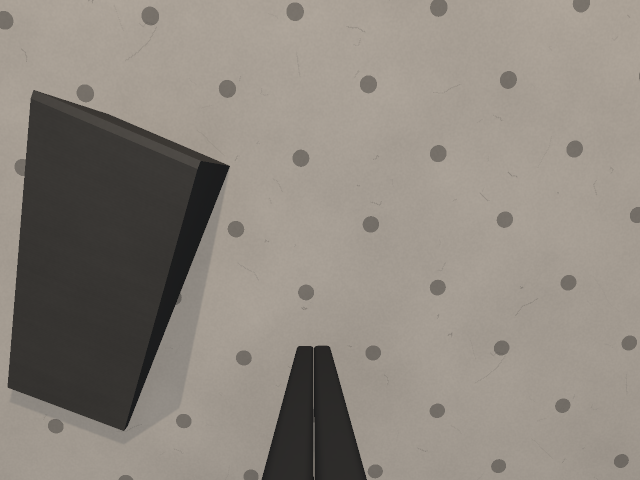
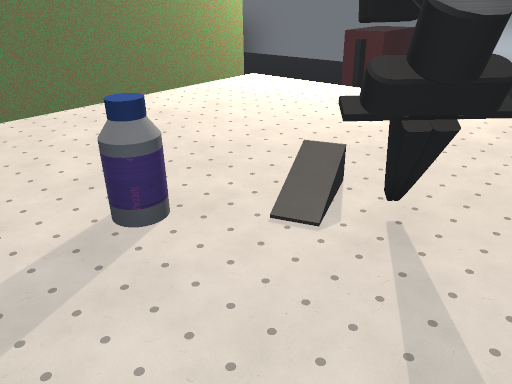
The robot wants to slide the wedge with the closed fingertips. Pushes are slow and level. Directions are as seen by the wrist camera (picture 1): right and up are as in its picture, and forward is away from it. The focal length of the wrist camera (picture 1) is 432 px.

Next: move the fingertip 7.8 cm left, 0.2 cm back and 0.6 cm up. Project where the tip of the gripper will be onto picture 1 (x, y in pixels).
[54, 339]

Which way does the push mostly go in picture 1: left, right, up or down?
left

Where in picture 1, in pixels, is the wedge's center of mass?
[115, 246]

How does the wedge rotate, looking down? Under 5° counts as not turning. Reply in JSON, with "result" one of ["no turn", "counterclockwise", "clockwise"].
{"result": "clockwise"}
